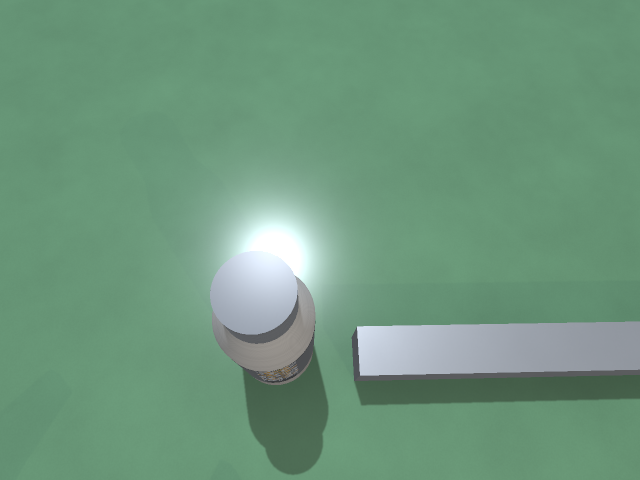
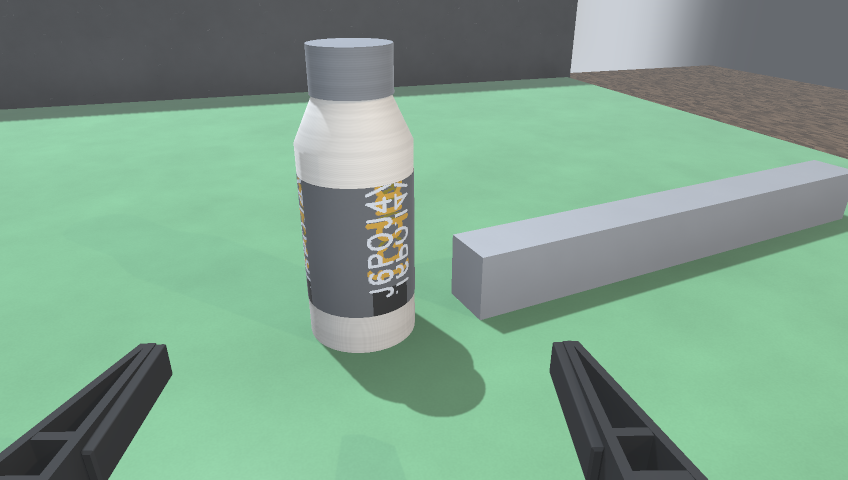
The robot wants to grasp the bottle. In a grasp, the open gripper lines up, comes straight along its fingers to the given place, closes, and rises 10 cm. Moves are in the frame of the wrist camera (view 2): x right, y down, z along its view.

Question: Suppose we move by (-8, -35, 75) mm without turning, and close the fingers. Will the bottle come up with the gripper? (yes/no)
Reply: yes

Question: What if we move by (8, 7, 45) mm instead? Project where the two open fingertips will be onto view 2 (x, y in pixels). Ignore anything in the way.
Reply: (263, 349) and (544, 347)

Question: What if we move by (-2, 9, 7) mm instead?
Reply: (173, 390) and (533, 387)
